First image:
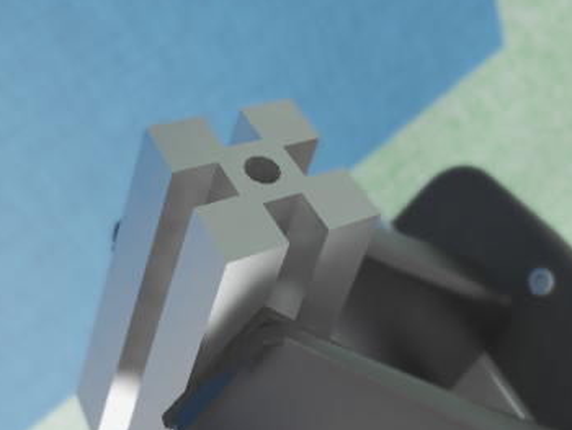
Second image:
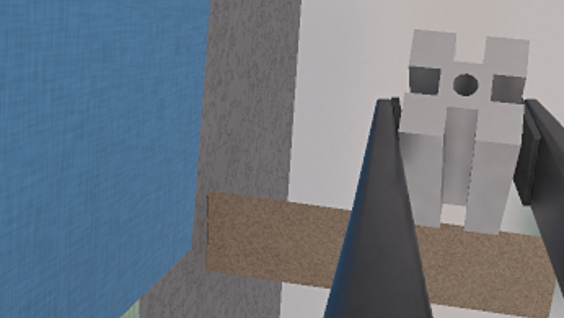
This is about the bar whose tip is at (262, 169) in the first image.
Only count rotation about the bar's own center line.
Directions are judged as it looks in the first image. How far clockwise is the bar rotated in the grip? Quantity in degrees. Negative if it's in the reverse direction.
-10

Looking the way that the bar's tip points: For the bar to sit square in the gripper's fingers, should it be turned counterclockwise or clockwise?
Counterclockwise

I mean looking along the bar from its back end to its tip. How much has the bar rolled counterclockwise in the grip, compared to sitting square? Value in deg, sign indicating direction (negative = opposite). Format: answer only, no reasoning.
-10

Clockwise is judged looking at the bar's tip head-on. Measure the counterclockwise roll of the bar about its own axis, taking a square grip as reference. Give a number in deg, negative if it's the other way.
+10

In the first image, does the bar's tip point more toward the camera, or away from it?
Toward
